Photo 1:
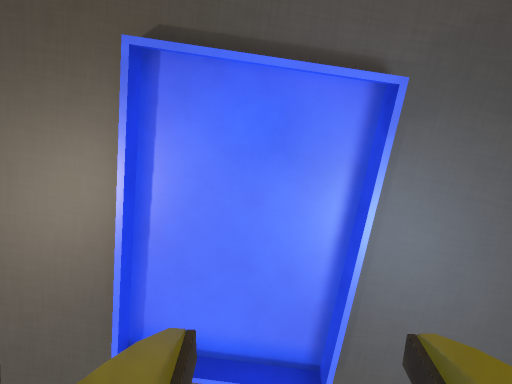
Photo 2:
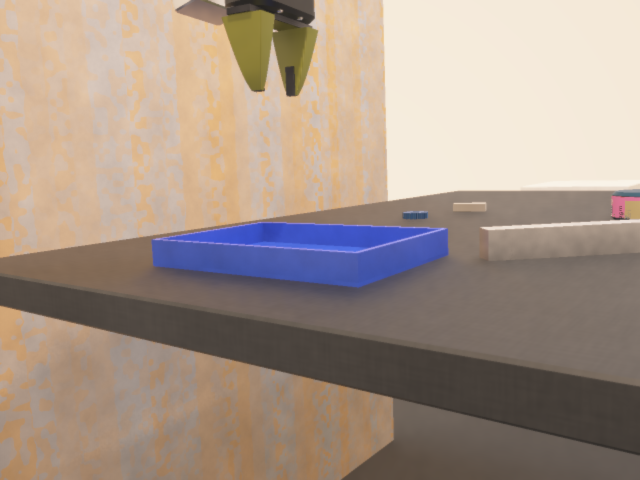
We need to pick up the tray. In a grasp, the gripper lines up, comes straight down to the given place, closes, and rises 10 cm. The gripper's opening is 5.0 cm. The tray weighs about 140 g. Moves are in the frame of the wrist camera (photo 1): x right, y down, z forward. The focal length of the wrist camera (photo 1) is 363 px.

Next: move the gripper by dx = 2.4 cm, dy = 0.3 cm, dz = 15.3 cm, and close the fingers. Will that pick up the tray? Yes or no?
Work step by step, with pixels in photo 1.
Open fingertips: (270, 251) and (345, 253)
Their height above the table: 0.0 cm
Way in: a finger hits the tray at (357, 264).
Answer: No

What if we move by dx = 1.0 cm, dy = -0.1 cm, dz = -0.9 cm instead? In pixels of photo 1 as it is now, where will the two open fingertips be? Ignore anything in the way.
(234, 359) and (466, 365)

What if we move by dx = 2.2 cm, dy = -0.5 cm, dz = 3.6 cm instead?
(279, 285) and (425, 288)
